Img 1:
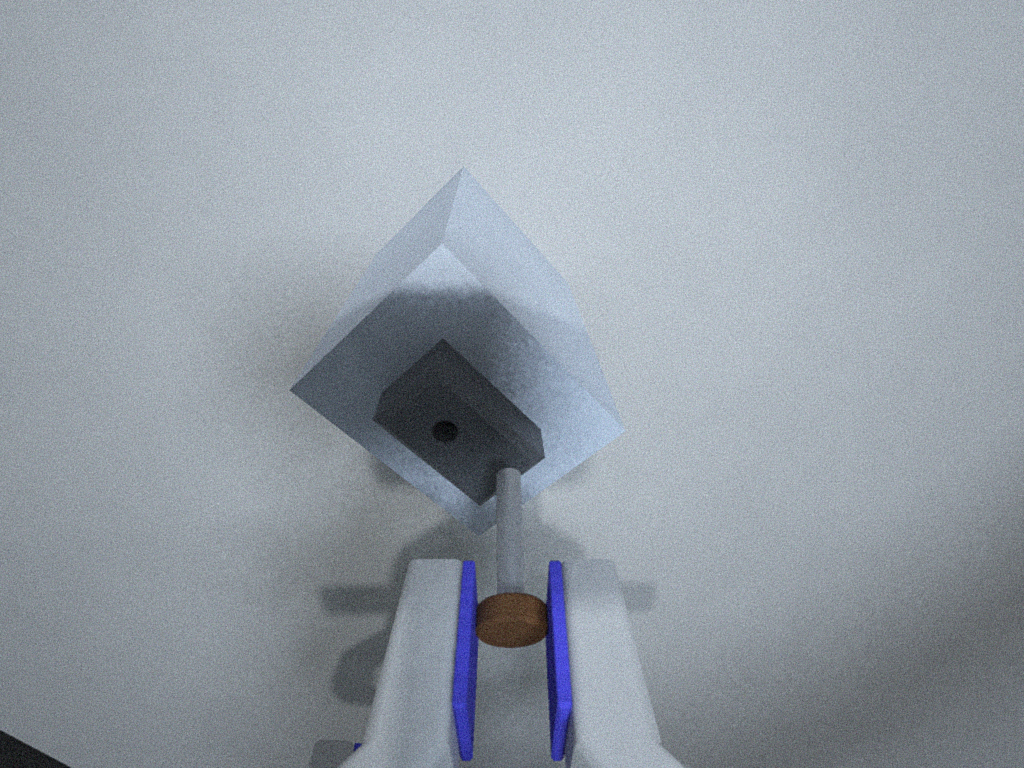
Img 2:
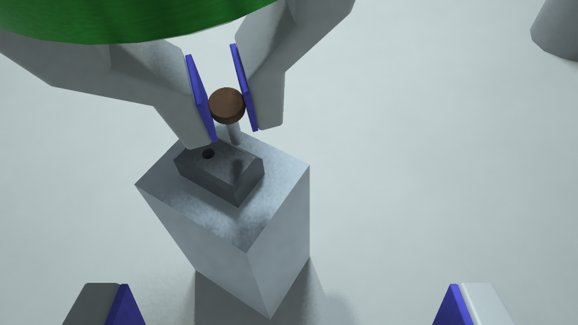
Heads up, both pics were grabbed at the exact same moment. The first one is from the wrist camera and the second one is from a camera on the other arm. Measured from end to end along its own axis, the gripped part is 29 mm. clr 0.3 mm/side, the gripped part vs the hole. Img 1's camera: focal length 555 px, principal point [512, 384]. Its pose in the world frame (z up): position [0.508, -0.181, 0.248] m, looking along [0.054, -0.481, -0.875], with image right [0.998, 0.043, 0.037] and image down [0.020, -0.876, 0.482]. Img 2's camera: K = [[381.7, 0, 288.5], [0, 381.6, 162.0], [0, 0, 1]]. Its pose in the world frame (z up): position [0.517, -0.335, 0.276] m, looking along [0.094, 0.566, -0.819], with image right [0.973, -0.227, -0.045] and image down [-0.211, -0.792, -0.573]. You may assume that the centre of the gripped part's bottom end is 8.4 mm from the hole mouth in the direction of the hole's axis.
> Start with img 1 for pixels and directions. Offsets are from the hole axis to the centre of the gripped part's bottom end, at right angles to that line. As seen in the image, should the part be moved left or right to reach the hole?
Left
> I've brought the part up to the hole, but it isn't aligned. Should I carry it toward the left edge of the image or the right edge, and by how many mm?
The left edge, 12.2 mm
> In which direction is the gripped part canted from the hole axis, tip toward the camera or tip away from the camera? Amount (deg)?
16° toward
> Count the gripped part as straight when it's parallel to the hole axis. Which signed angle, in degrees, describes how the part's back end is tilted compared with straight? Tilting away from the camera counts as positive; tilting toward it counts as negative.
+16°
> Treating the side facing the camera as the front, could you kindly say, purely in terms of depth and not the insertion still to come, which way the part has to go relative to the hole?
Toward the front
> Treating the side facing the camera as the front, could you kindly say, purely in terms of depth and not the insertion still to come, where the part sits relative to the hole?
Behind it
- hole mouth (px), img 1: [445, 433]
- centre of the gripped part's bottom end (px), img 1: [508, 475]
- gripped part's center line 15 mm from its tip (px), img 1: [510, 550]
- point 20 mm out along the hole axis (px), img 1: [436, 502]
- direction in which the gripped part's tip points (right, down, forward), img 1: [-0.02, -0.70, 0.71]
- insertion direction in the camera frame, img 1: [-0.04, -0.48, 0.88]
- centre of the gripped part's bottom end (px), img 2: [236, 139]
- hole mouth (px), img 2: [207, 153]
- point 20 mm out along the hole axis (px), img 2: [195, 118]
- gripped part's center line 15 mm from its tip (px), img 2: [231, 122]
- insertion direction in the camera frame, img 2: [0.04, 0.57, 0.82]
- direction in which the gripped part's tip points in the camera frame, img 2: [-0.02, 0.33, 0.94]
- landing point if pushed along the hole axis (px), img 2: [240, 153]
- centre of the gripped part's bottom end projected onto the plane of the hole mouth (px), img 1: [507, 448]
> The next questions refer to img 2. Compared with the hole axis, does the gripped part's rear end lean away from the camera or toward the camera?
toward
